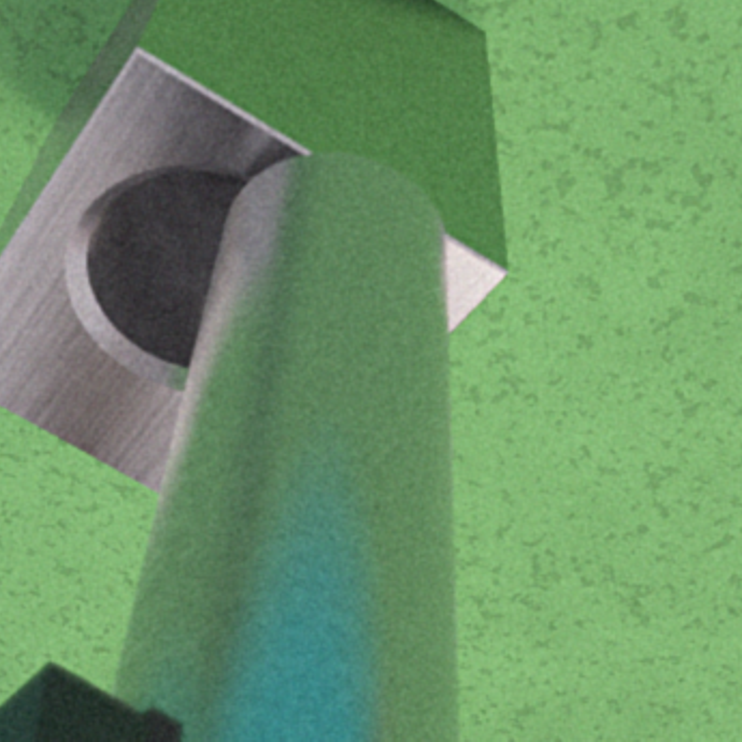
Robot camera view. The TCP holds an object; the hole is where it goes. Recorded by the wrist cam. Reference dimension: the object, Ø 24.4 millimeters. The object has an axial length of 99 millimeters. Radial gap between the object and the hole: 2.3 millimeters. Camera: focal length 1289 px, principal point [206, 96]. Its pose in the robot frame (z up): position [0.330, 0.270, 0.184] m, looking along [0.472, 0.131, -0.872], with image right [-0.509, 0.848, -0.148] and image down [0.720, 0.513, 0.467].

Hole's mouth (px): [203, 285]
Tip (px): [334, 248]
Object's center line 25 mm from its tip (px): [317, 402]
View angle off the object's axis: 35 deg
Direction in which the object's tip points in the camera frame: [0.15, -0.47, 0.87]
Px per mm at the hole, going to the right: 8.6

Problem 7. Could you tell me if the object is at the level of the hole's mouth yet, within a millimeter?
No
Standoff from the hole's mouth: 3.1 mm
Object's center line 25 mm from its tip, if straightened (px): [317, 402]
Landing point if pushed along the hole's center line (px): [335, 232]

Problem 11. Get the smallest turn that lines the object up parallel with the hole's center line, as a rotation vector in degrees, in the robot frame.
[0, 0, 0]

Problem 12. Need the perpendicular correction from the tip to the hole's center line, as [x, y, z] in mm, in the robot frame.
[15.3, -8.2, 0.0]

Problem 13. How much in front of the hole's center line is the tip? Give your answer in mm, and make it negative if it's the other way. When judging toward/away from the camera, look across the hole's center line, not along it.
10.7

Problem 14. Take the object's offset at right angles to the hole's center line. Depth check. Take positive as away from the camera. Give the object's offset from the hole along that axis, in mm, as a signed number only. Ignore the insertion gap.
-10.7

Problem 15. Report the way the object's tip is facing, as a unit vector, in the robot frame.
[0.00, 0.00, -1.00]

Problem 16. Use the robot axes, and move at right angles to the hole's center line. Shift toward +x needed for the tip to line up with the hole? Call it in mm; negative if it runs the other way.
15.3

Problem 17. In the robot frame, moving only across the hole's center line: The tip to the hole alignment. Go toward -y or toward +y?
-y
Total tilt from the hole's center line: 0 deg
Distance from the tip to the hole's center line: 17.4 mm
